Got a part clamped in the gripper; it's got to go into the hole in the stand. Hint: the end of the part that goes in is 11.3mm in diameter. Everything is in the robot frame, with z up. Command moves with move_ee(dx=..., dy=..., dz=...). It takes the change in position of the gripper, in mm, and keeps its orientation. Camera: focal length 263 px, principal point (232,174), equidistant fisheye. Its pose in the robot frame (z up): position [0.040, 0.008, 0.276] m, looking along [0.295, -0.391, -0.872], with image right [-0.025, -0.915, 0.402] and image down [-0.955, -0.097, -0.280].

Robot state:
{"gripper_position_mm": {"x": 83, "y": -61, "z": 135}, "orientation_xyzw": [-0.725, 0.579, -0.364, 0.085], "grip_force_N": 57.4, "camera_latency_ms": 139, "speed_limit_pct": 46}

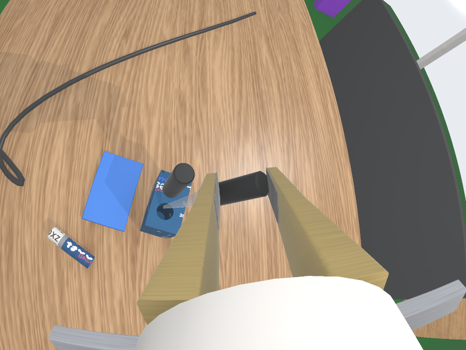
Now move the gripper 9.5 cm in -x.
move_ee(dx=-95, dy=0, dz=0)
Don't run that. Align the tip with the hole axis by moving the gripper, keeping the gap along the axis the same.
move_ee(dx=-3, dy=-2, dz=0)
